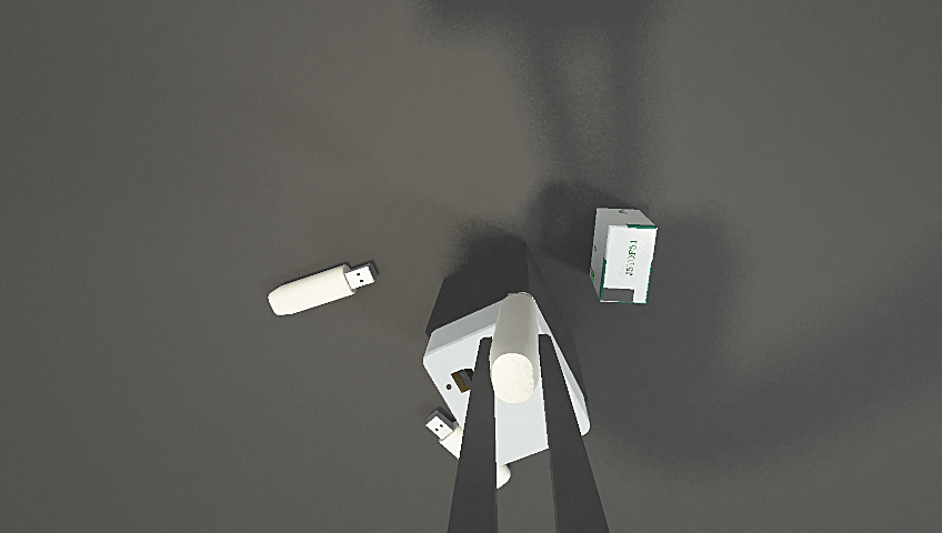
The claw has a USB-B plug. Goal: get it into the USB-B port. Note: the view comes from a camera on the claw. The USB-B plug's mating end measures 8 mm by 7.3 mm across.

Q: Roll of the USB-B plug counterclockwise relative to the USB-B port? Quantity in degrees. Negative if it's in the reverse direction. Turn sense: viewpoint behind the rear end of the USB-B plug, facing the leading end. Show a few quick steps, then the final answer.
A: Across its leading end, its midline runs from (508, 305) to (532, 304)
Matched to the USB-B port, that would run from (509, 309) to (531, 300)
So it's rolled about 23° clockwise
So: -23
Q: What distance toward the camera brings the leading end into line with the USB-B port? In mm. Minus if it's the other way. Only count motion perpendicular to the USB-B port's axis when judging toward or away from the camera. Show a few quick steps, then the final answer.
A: Leading end at (520, 305), USB-B port at (465, 379)
Gap along the axis ≈ 6.7 mm
Pushed straight in, it lands at (520, 296)
Its miss has a component of 87.1 px toward the camera
Scale that way ≈ 2.69 px/mm
Offset = 87.1 / 2.69 = 32.4 mm
So: -32.4
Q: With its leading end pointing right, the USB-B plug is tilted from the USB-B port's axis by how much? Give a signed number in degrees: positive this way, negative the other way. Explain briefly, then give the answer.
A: Leading end at (520, 305)
50 mm back along its center line: (513, 373)
If it were straight, that would be at (523, 392)
The difference has a component of 11.9 px left
At about 4.53 px/mm, that's 11.9 / 4.53 = 2.6 mm
Its rear end leans asin(2.6 / 50) = 3° that way, so its leading end points right
So: 3
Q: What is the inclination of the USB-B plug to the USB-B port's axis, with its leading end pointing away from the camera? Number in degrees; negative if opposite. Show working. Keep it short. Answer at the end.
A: If it were straight, the USB-B plug would be seen about 23° from end-on
It's seen about 18° from end-on
Its rear end leans 23 - 18 = 5° toward the camera, so its leading end points away from the camera
So: 5
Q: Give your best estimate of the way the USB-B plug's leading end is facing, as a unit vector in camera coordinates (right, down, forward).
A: [0.12, -0.23, 0.97]
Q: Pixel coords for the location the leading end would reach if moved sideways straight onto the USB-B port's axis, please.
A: (464, 390)
